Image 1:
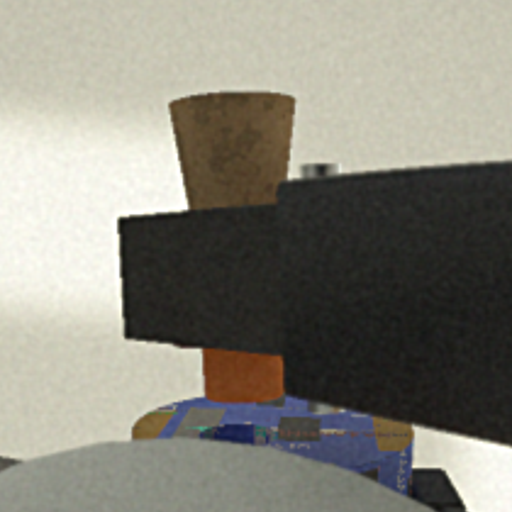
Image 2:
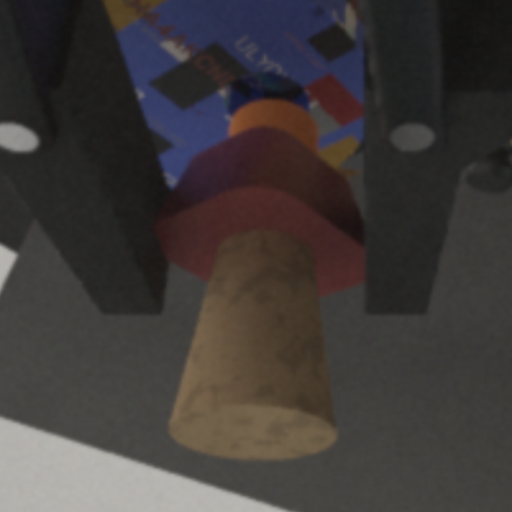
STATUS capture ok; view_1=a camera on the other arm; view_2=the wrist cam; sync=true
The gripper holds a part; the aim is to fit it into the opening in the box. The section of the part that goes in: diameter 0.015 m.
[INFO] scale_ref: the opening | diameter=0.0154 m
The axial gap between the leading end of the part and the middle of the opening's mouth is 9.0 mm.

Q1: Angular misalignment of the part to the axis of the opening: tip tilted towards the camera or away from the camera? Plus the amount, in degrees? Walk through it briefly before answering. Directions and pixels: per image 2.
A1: Tip at (274,127)
50 mm back along its center line: (255,408)
If it were straight, that would be at (253,400)
The difference has a component of 8.1 px away from the camera
At about 2.95 px/mm, that's 8.1 / 2.95 = 2.7 mm
Its back end leans asin(2.7 / 50) = 3° that way, so its tip points towards the camera
Answer: 3° towards

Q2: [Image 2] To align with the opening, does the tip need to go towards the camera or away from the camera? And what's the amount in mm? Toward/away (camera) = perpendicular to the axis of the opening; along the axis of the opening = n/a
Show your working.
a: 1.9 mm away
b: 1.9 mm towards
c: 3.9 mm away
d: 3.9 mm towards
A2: Image 2: tip at (274,127), opening at (267,103)
Image 1: tip at (244,395), opening at (238,435)
Let g be the gap along the axis, d the offset away from image 2's camera, and s the offset to the right in image 2
s ≈ 1.6 mm
In image 2 it looks 3.9 mm out along the axis: 0.73 g + 0.69 d = 3.9
In image 1 it looks 7.4 mm out along the axis: 0.95 g + 0.23 d - 0.19 s = 7.4
Solving: g = 9.1 mm, d = -3.9 mm
Answer: c
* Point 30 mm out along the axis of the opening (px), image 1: (237,279)
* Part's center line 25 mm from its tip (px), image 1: (238,259)
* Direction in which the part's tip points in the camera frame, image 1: [0.04, 0.98, 0.21]
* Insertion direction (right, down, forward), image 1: [0.00, 0.97, 0.24]
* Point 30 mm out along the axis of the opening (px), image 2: (255,241)
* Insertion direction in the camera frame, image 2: [0.00, -0.84, 0.55]
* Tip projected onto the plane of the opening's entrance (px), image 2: (277,89)
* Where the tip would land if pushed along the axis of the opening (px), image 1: (244,441)

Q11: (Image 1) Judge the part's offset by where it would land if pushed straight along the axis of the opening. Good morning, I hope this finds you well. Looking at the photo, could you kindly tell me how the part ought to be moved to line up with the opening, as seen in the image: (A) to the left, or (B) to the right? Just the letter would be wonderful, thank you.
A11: A

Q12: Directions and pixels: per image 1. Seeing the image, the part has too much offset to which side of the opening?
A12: The right

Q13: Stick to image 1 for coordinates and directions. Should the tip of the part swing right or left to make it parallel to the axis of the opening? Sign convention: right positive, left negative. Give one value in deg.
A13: -2

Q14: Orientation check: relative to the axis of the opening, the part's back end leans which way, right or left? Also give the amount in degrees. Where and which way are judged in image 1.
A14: 2° left
